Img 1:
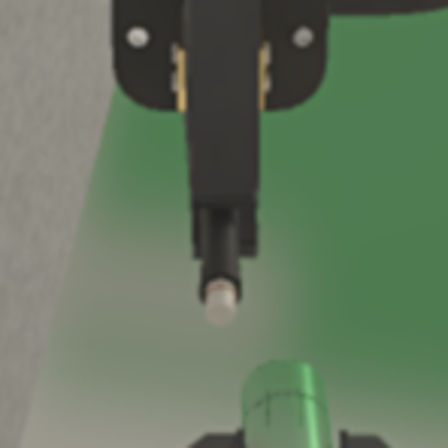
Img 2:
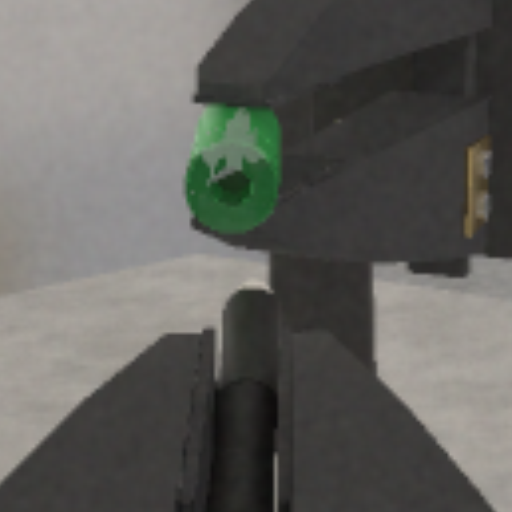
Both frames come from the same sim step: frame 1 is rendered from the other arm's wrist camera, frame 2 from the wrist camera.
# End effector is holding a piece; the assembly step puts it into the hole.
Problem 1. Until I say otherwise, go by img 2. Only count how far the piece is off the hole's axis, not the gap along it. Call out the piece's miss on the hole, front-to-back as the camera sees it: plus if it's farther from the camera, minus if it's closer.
+8.2 mm

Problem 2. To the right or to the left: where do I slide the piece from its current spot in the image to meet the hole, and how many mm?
To the left, 4.0 mm

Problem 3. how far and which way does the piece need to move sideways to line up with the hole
4.0 mm left

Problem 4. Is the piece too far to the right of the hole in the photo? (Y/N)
Y
